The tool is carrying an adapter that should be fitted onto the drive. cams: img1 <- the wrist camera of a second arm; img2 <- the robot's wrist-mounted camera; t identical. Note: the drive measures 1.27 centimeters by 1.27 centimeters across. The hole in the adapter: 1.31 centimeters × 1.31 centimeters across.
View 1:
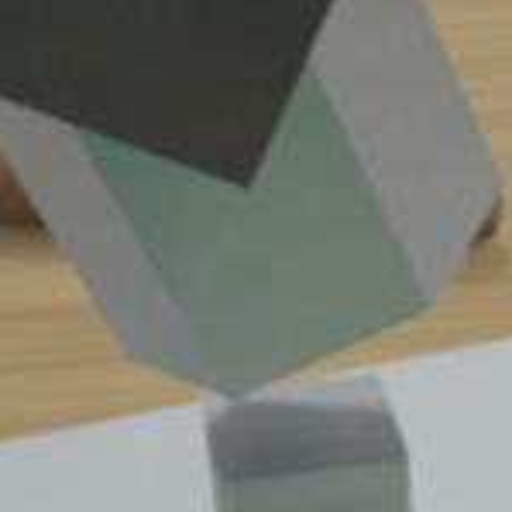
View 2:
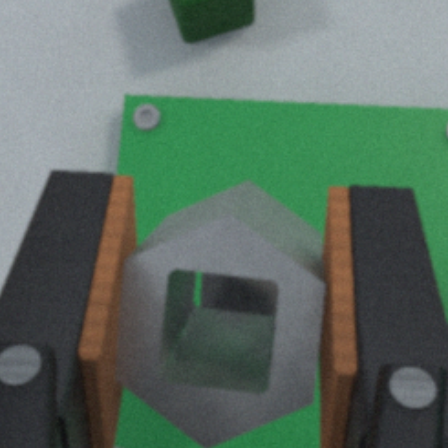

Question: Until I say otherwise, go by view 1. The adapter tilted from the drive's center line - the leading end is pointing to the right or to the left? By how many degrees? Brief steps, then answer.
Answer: Leading end at x=316, y=277
10 mm back along its center line: x=246, y=142
If it were straight, that would be at x=304, y=128
The difference has a component of 59.4 px to the left
At about 16.1 px/mm, that's 59.4 / 16.1 = 3.7 mm
Its back end leans asin(3.7 / 10) = 22° that way, so its leading end points to the right
Answer: Right, 22°

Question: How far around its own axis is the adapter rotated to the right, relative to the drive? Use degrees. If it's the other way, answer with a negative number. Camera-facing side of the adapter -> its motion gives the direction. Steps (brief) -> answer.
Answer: Across its leading end, its midline runs from x=142, y=358 to x=495, y=194
Matched to the drive, that would run from x=143, y=363 to x=492, y=189
So it's rolled about 4° to the left
Answer: -4
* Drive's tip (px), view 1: x=302, y=426
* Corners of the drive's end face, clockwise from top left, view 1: x=199, y=394, x=378, y=372, x=411, y=459, x=221, y=483
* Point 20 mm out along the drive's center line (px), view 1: x=276, y=143
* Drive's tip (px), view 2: x=239, y=292
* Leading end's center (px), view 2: x=240, y=268
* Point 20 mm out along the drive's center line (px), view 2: x=238, y=269
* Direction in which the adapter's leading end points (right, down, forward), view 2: [0.08, 0.06, 1.00]
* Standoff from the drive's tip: 10.8 mm
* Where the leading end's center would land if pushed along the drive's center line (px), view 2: x=240, y=281
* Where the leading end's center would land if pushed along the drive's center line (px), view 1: x=329, y=423

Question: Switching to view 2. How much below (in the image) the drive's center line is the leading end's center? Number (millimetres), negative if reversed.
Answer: -1.8
